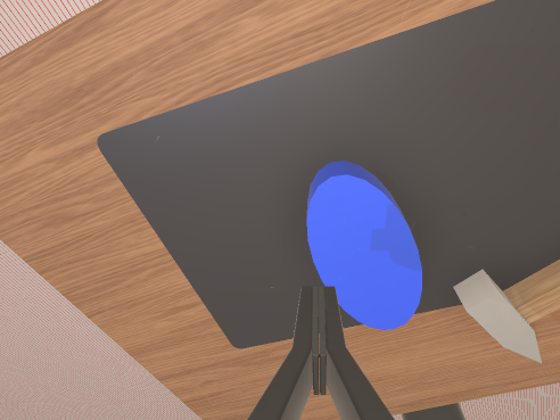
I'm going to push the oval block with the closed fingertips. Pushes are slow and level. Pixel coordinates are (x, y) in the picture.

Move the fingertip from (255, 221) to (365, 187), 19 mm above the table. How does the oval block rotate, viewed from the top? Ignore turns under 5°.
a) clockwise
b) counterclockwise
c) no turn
a
